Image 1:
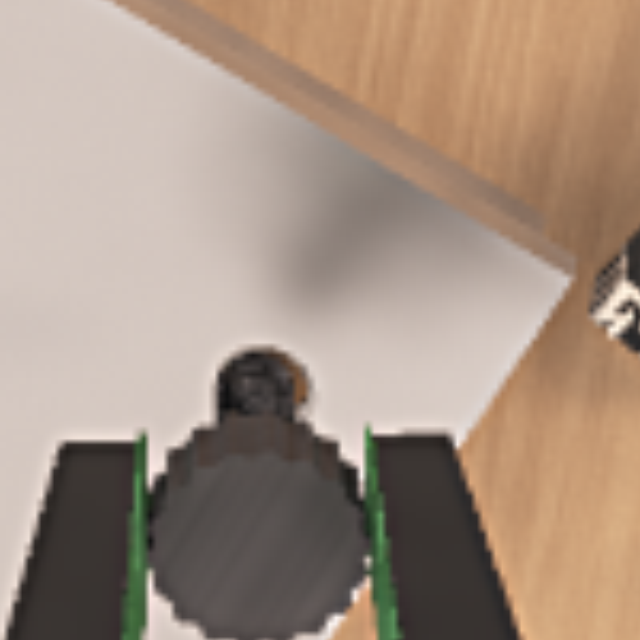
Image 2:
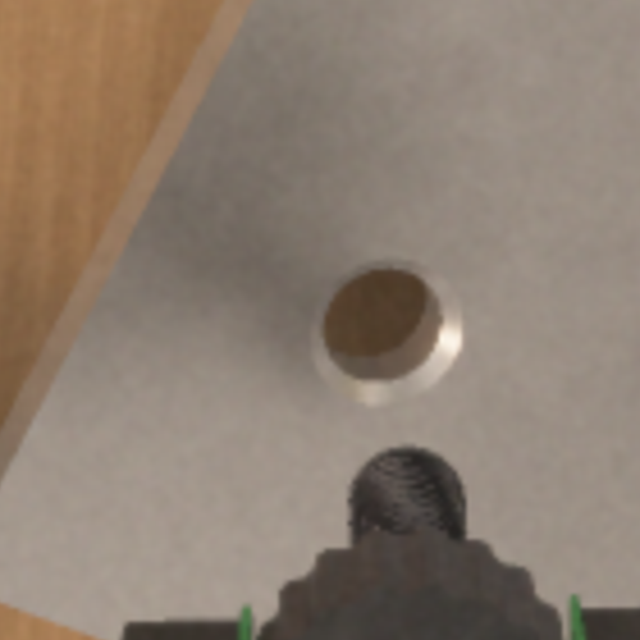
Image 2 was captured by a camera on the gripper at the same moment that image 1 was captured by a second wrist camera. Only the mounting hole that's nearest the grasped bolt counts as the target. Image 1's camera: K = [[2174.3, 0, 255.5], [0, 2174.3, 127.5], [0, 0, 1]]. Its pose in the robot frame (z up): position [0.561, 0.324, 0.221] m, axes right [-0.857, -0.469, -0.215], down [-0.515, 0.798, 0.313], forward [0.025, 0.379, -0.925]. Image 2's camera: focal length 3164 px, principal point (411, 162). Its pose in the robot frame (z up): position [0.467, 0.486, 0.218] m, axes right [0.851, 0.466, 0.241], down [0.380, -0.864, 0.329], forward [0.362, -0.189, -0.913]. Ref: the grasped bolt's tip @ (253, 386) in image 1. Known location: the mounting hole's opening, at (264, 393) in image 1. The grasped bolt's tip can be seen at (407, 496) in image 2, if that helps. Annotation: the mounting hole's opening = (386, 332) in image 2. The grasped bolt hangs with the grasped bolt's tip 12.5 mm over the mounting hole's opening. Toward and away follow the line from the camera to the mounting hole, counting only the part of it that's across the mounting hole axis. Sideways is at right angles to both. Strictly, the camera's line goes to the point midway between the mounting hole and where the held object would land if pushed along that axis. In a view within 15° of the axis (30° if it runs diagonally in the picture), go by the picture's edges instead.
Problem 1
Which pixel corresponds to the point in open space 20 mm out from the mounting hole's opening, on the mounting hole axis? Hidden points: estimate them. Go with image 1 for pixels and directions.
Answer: (220, 481)
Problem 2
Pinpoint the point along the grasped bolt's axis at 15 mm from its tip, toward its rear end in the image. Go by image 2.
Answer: (409, 598)
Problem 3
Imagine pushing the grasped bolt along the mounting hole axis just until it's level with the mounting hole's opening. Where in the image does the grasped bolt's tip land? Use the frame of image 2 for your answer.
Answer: (365, 422)
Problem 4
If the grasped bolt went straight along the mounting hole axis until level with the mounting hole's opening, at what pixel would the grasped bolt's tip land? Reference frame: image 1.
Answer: (279, 335)
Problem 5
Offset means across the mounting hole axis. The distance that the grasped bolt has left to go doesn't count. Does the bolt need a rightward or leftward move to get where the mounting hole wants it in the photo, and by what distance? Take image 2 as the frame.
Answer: Rightward, 4.6 mm
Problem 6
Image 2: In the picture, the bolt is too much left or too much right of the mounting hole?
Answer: Too much left
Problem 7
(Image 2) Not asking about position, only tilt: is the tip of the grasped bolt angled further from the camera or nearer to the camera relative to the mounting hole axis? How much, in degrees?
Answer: Further, 7 deg
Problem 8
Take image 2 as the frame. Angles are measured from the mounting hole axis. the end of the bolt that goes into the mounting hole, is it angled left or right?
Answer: right
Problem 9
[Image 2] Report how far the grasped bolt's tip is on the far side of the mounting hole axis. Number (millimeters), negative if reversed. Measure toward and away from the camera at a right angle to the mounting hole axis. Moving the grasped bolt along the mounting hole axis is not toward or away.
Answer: 5.3
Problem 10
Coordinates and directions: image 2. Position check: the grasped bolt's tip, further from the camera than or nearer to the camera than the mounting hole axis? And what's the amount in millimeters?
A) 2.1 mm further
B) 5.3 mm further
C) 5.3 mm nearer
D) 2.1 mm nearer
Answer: B
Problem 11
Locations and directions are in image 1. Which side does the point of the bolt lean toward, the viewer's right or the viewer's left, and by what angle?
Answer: The viewer's left, 12°
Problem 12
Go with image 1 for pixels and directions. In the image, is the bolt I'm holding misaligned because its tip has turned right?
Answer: No
